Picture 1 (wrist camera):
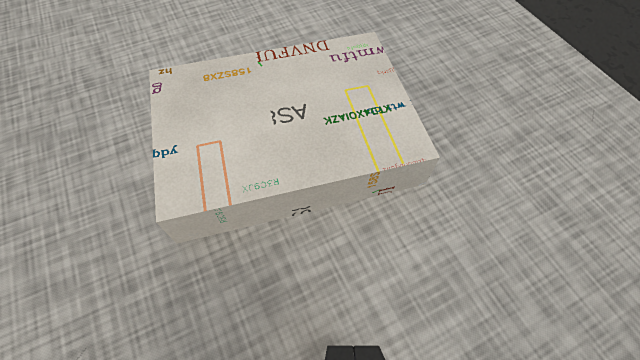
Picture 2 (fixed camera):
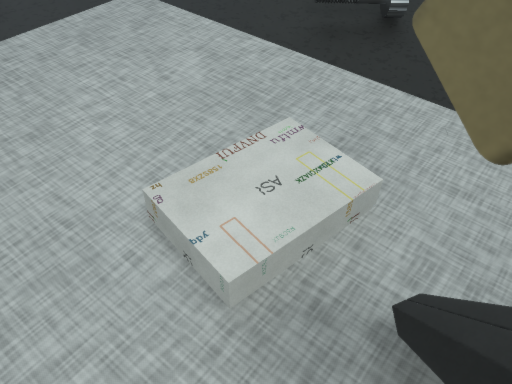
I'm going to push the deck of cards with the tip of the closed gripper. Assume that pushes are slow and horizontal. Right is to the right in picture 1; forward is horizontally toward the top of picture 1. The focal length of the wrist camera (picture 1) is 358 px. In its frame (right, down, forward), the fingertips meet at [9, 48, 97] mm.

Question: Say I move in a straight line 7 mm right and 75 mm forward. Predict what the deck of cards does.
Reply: It slides, and turns counterclockwise by about 20° (seen from above).
